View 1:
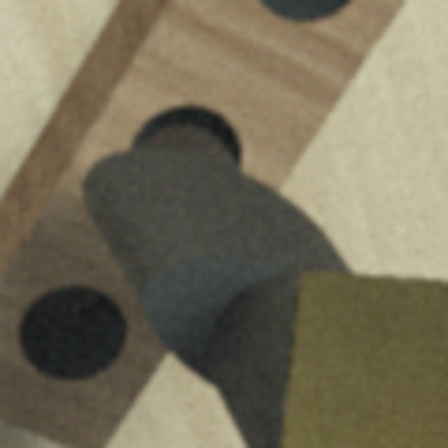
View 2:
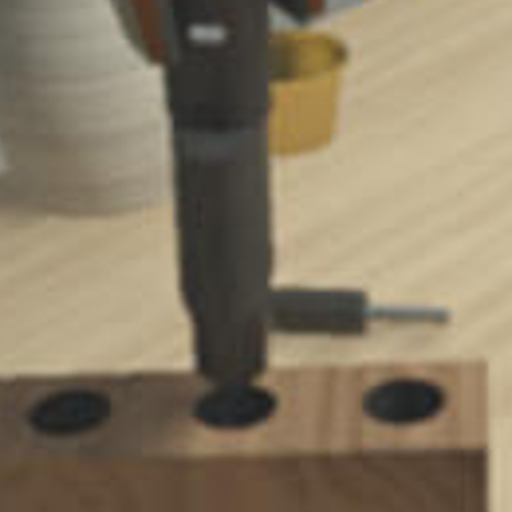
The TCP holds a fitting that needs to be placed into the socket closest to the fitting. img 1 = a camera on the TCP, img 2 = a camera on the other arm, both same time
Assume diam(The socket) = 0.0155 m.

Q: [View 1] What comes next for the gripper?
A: Tilt the fitting's tail end 5.6° left, pivoting on its leading end. Shift the fitting 1.5 mm right and 1.7 mm farther from the camera. Then guide it straight in.
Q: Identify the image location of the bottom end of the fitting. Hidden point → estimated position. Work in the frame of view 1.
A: (179, 174)
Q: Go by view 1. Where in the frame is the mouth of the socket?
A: (185, 158)
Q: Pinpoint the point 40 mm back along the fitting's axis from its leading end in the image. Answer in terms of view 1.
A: (264, 311)
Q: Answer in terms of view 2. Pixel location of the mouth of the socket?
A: (235, 406)
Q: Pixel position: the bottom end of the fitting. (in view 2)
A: (231, 364)
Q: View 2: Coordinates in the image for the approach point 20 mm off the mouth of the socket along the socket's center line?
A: (220, 308)
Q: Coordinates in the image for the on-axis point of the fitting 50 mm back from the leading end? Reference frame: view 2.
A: (218, 95)
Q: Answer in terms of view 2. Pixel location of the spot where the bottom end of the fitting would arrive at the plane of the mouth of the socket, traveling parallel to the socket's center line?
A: (236, 399)
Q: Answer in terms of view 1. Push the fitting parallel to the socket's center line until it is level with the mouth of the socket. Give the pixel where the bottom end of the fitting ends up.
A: (171, 151)
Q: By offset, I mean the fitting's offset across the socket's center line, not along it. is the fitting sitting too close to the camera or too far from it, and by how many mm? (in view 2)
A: too far from the camera, 2.2 mm
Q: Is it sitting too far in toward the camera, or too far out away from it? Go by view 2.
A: Too far out away from it
